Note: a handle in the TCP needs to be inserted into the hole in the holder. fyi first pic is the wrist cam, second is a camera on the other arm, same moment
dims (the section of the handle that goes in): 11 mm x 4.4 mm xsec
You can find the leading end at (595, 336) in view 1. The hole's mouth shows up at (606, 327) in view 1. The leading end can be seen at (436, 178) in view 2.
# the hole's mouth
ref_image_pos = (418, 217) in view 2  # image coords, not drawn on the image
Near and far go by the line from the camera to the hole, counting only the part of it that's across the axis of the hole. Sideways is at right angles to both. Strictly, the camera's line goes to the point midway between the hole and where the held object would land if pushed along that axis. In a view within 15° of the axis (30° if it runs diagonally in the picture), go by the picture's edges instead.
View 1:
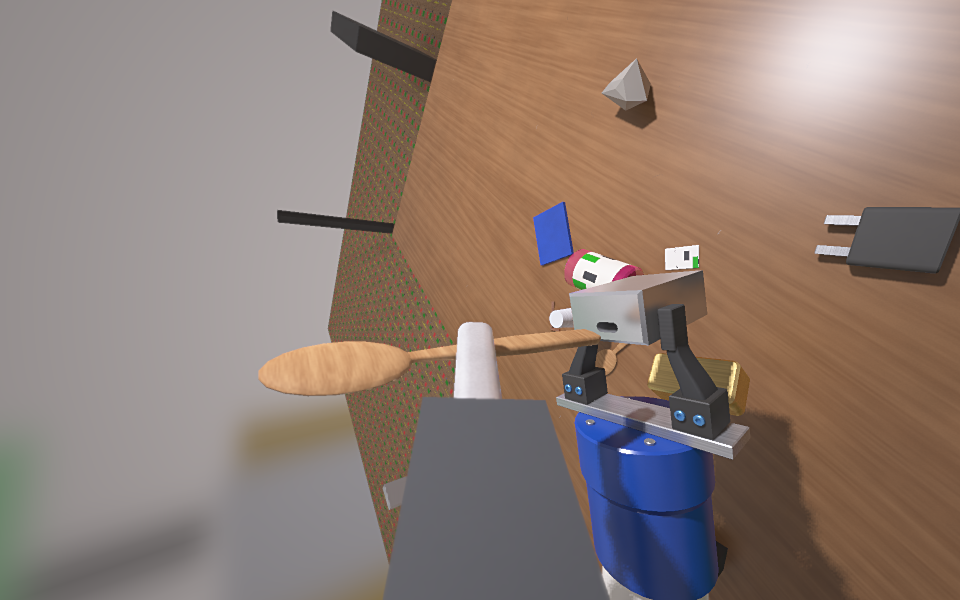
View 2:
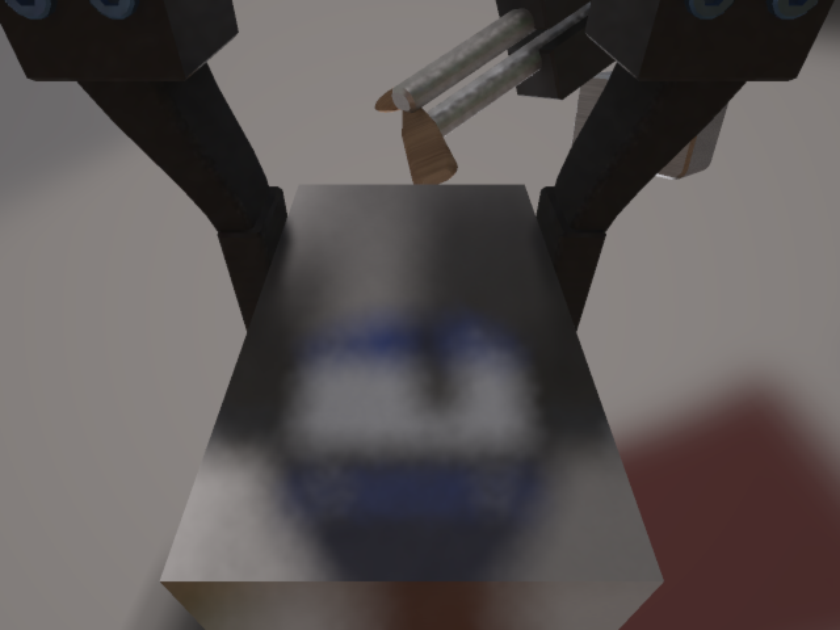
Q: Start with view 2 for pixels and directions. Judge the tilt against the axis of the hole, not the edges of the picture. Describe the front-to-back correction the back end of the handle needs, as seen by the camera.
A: Leaning toward the camera
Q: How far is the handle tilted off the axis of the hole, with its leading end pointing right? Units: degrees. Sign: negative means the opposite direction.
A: 5
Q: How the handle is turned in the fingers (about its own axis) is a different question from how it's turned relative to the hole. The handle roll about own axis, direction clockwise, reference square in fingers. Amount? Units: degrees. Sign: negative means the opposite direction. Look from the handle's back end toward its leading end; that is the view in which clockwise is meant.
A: 0
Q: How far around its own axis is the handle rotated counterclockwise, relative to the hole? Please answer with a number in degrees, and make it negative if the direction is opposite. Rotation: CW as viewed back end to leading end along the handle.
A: -21
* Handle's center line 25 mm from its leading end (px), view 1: (556, 340)
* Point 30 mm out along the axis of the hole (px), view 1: (569, 342)
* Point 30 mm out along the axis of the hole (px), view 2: (417, 152)
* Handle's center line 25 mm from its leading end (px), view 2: (425, 149)
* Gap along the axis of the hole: 16.0 mm
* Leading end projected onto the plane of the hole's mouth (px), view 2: (439, 216)
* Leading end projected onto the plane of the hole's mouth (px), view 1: (614, 328)
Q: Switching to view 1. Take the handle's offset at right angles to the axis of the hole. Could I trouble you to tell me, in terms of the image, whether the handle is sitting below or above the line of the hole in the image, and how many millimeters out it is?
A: Below, 1.8 mm
